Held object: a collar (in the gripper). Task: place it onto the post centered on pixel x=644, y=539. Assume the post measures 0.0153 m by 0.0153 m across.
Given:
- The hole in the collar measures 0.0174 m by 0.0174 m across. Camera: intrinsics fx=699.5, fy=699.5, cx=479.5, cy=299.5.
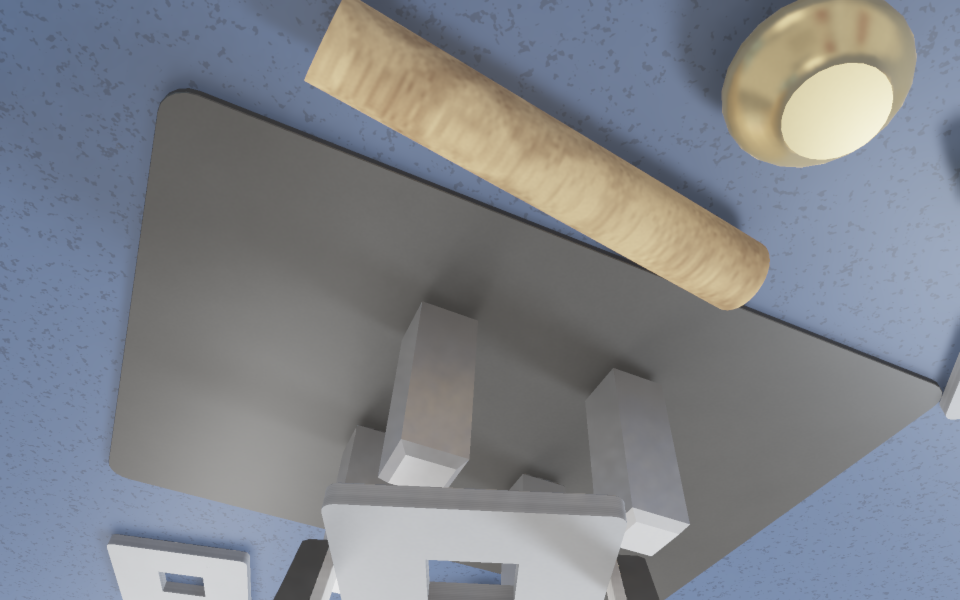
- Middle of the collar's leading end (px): [472, 562]
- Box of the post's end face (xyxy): [610, 521, 679, 556]
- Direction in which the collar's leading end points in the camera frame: [0.04, -0.67, 0.75]
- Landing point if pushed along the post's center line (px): [476, 488]
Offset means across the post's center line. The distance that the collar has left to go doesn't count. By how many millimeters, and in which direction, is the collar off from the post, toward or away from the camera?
22.4 mm toward the camera
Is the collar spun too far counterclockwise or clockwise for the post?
Counterclockwise
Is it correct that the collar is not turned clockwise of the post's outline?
Yes
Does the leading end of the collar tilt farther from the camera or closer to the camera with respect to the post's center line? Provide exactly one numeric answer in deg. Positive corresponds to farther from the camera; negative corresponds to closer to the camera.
-0.1
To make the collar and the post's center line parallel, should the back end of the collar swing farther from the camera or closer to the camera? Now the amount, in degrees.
0.1° closer
